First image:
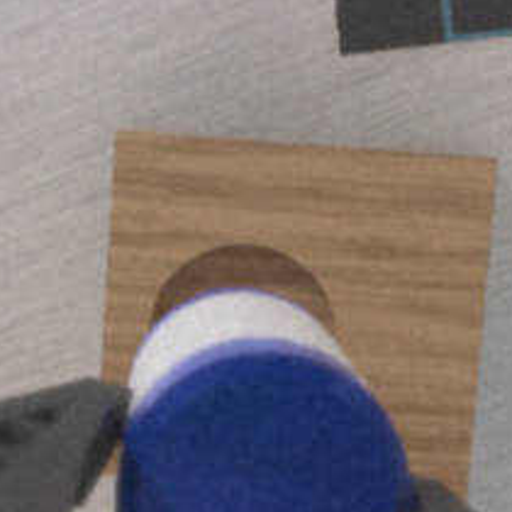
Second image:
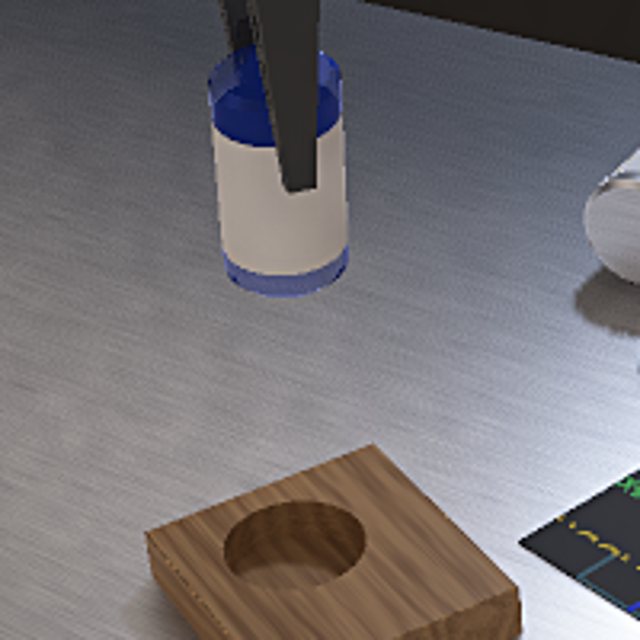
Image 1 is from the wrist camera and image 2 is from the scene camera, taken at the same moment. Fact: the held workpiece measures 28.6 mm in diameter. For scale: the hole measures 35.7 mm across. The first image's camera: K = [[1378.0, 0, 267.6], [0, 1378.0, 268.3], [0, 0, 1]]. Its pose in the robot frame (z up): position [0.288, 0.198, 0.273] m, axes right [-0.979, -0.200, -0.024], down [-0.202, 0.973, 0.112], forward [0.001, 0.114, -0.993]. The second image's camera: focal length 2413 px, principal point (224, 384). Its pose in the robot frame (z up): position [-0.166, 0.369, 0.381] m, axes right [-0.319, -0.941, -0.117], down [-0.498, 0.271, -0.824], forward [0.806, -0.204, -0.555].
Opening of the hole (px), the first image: (242, 337)
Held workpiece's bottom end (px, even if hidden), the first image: (237, 393)
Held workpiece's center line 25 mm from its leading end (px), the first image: (248, 437)
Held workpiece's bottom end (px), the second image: (286, 266)
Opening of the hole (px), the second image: (294, 544)
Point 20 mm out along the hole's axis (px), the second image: (286, 479)
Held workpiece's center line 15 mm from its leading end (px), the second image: (283, 212)
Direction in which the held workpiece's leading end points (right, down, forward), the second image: [0.07, 0.78, 0.62]
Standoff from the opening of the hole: 80.0 mm
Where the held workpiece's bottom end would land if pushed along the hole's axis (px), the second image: (319, 541)
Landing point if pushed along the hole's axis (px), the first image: (256, 307)

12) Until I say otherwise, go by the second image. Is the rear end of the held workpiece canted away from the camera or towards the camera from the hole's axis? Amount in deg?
4.9° towards

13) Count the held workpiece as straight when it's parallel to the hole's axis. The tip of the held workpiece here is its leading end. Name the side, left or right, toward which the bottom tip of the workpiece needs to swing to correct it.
right

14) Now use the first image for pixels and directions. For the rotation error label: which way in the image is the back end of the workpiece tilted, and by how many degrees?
Right, 5.5°

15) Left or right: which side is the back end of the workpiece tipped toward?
Right

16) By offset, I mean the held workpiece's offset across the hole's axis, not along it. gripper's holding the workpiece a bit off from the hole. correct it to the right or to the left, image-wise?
to the left

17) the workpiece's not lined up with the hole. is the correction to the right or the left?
to the left

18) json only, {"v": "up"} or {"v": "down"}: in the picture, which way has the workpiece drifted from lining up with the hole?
{"v": "up"}
